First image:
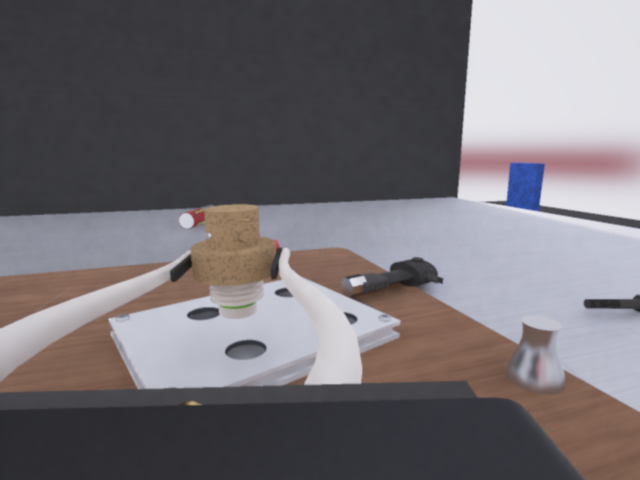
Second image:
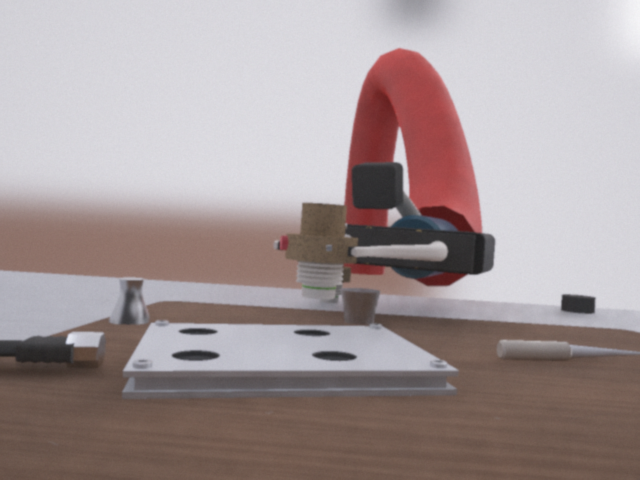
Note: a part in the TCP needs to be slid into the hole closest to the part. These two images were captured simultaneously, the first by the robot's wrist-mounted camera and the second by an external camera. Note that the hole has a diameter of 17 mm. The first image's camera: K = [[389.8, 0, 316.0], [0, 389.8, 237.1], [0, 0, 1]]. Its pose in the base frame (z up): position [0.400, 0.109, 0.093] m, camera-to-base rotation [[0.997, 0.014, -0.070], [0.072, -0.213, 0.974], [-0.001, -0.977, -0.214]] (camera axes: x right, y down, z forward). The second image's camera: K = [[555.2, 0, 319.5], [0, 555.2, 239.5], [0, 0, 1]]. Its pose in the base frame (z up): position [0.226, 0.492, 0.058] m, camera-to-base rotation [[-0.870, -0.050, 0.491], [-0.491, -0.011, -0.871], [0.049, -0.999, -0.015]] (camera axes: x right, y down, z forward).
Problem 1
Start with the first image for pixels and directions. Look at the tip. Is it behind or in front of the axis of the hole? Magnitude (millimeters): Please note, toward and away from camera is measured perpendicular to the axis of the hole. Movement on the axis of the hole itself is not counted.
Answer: 1 mm behind
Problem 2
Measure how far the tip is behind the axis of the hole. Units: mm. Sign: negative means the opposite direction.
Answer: 1
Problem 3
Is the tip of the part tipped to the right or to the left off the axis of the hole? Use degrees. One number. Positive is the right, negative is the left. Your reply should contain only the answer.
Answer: 1
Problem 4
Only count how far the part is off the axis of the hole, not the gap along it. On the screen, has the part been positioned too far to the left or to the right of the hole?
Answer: It has been positioned too far to the left.
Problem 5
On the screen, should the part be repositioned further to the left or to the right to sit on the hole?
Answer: It should be repositioned further to the right.
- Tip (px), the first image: (238, 311)
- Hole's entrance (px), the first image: (245, 349)
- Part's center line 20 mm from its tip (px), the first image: (235, 266)
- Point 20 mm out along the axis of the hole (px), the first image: (244, 306)
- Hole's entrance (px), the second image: (312, 332)
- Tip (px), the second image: (318, 297)
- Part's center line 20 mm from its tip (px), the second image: (321, 255)
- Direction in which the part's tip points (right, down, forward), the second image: [-0.07, 1.00, 0.02]
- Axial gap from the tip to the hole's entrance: 17 mm
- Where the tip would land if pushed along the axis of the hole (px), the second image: (316, 333)
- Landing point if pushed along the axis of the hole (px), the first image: (240, 349)
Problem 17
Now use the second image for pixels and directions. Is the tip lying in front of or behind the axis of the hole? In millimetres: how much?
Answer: 1 mm in front
